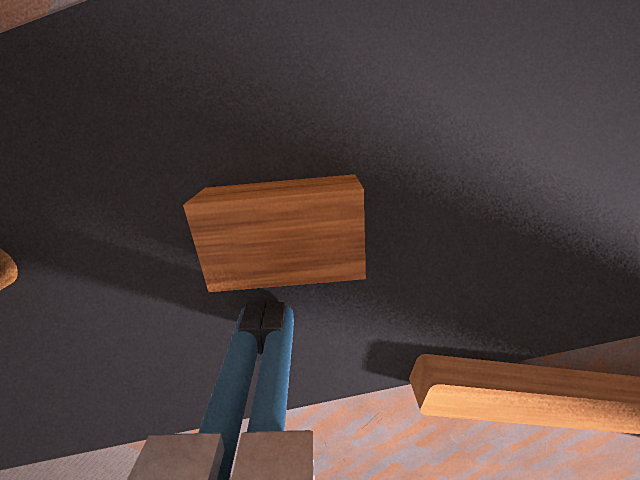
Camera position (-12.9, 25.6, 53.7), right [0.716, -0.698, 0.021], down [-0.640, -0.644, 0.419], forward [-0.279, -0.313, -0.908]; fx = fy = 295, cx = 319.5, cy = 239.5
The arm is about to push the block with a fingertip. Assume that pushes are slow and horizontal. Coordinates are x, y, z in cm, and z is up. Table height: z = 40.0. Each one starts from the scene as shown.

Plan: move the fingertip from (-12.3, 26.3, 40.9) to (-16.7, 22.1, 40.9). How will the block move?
It slides, and turns clockwise by about 15° (seen from above).

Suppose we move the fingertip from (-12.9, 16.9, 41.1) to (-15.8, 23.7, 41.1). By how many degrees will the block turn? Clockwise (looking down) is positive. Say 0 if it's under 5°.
-27

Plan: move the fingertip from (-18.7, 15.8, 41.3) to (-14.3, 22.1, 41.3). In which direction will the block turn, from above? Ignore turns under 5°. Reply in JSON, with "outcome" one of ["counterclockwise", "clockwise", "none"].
{"outcome": "counterclockwise"}

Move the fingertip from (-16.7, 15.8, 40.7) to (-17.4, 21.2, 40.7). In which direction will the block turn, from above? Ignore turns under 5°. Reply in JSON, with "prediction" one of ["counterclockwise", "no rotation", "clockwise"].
{"prediction": "counterclockwise"}

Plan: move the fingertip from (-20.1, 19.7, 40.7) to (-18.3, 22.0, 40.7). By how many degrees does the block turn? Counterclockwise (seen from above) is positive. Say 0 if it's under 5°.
0

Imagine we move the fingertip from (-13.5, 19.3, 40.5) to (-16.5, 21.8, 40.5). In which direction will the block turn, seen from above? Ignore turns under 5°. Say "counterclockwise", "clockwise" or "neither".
neither
